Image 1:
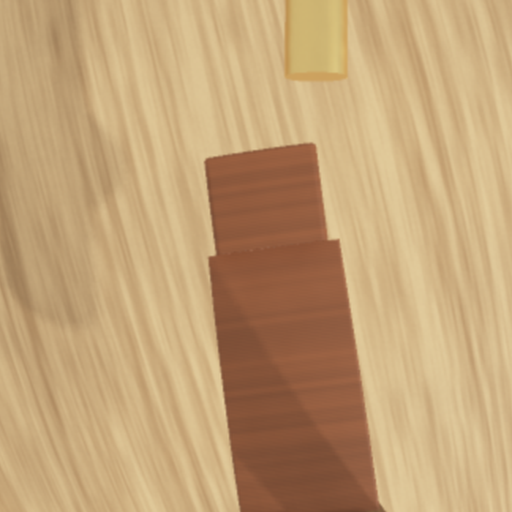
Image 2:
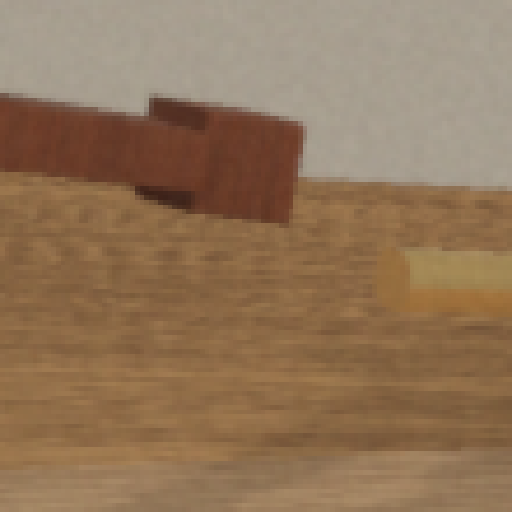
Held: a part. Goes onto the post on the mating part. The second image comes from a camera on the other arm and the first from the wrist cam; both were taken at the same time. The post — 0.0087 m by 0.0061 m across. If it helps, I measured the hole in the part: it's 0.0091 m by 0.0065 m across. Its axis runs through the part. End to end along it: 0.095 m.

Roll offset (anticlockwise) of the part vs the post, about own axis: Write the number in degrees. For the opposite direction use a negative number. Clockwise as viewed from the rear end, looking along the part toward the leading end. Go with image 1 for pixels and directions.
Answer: 0
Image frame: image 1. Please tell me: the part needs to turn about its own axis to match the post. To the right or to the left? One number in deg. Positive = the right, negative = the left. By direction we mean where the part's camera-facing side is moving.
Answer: 0
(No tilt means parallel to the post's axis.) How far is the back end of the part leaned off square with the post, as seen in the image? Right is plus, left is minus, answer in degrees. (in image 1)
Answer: 7°
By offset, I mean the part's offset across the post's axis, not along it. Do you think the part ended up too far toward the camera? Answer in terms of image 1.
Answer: Yes
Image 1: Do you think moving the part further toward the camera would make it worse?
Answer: Yes
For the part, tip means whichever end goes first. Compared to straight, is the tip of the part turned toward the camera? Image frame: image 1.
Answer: No
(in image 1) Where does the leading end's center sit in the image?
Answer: (263, 156)
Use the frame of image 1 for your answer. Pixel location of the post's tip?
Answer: (316, 76)
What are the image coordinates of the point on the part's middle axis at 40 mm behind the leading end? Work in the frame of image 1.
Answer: (305, 469)
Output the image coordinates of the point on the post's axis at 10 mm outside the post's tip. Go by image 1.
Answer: (316, 146)
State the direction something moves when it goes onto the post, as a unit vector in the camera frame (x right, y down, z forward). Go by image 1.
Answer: [0.00, -0.95, -0.30]
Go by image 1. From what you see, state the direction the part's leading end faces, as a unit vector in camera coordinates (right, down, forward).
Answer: [-0.12, -0.97, -0.22]
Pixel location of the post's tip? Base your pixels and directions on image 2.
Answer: (392, 279)
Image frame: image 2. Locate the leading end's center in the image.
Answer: (268, 166)
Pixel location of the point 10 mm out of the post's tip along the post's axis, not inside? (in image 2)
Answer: (301, 275)
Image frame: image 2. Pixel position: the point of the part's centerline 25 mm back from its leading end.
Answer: (46, 136)
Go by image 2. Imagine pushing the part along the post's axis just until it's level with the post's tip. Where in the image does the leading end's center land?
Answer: (377, 172)
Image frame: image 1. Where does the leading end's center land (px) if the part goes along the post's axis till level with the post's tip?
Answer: (263, 61)
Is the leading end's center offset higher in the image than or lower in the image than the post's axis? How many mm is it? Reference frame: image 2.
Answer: higher, 11 mm
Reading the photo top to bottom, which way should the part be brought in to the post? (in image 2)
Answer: Toward the bottom
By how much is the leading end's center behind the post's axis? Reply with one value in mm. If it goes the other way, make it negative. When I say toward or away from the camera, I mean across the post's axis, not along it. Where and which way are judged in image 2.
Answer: 5
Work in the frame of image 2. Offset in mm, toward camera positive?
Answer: -5 mm
